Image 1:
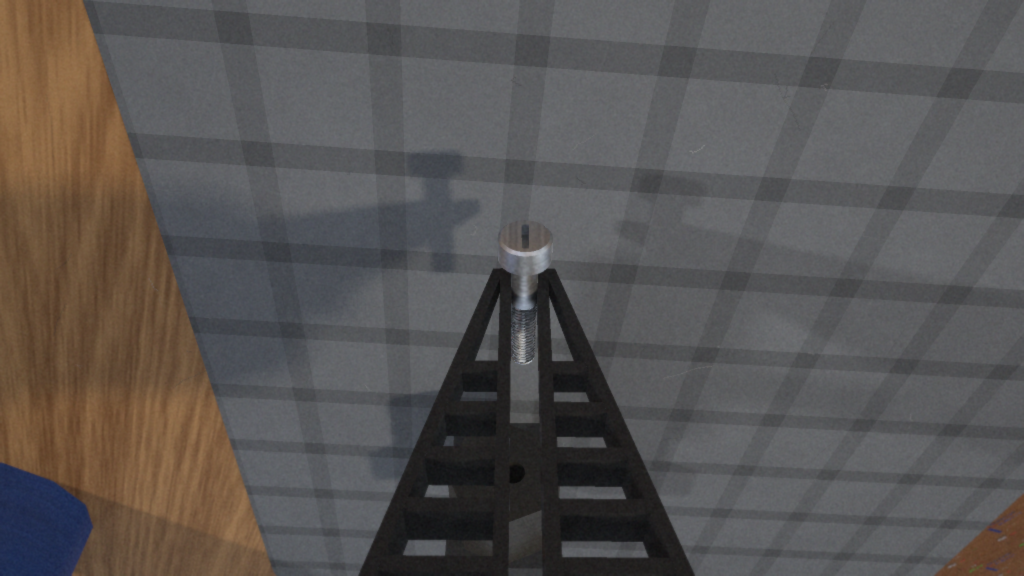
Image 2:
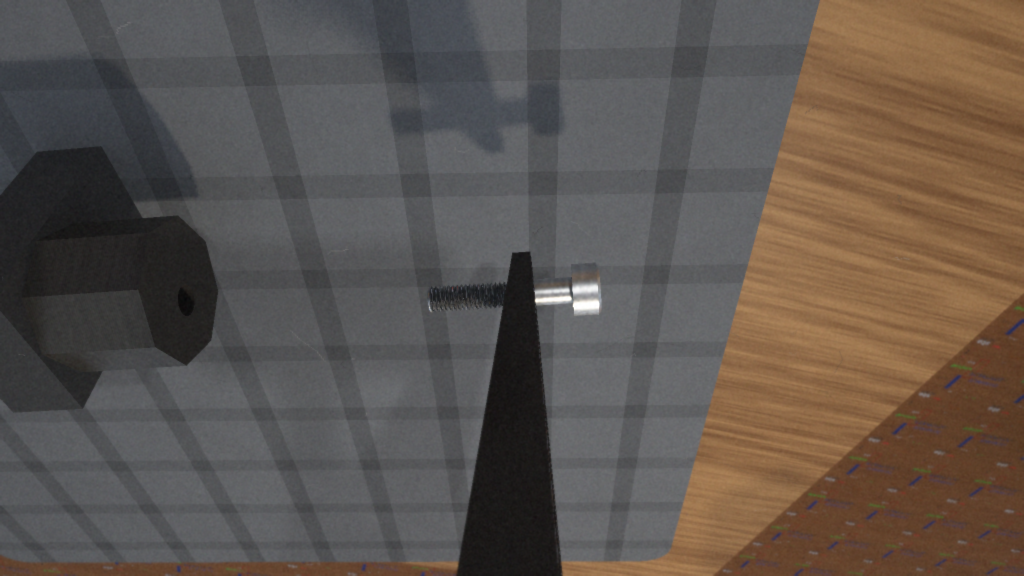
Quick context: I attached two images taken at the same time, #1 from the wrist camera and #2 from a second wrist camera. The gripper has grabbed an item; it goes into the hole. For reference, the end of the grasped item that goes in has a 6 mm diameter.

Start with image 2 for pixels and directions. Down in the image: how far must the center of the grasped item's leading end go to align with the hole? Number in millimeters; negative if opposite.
-3.5

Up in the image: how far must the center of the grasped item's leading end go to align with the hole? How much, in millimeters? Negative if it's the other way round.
3.5

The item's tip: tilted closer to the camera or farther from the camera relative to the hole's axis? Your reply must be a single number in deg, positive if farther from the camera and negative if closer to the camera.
0
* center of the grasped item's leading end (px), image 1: (522, 355)
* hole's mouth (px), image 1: (512, 472)
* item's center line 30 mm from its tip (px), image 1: (524, 263)
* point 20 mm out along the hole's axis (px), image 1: (513, 433)
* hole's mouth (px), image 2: (186, 300)
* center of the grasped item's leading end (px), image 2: (429, 299)
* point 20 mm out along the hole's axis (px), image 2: (270, 294)
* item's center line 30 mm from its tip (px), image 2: (564, 290)
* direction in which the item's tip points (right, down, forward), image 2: [-0.99, 0.07, 0.08]
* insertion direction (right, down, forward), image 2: [-0.99, 0.07, 0.08]
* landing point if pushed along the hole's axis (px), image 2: (186, 315)
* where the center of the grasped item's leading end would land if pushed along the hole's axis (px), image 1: (520, 480)

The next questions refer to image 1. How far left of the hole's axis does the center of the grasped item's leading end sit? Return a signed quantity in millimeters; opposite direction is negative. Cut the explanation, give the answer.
-2.2

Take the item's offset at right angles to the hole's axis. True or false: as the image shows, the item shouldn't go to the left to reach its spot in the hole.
False
